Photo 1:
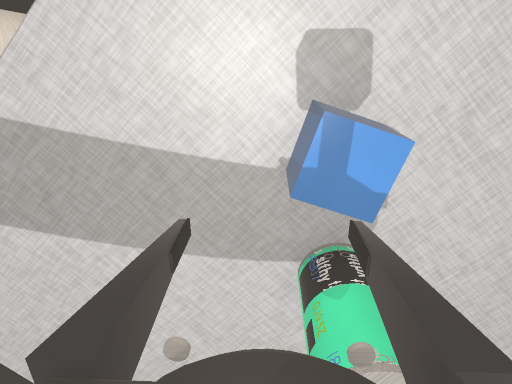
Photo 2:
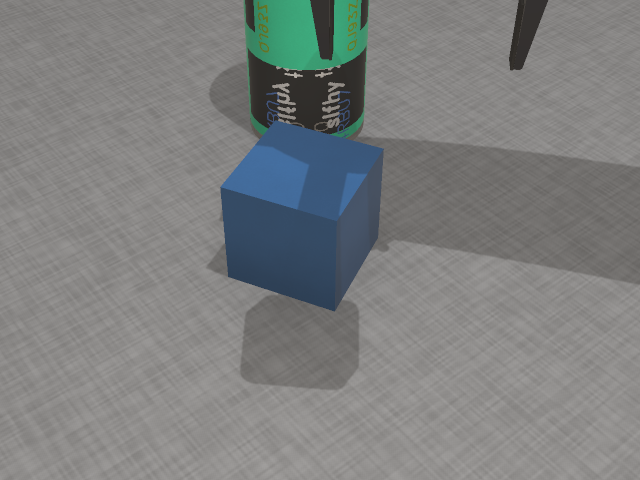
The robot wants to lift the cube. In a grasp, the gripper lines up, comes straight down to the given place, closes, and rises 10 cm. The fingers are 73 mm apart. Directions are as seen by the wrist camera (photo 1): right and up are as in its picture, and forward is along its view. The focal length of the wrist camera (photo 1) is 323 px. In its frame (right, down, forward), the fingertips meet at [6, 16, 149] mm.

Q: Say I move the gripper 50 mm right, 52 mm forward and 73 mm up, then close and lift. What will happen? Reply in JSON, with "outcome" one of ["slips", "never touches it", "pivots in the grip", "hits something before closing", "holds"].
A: {"outcome": "slips"}

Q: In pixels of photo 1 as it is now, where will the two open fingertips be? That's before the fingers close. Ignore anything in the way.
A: [287, 101] and [406, 100]

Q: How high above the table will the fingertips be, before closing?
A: 29 mm
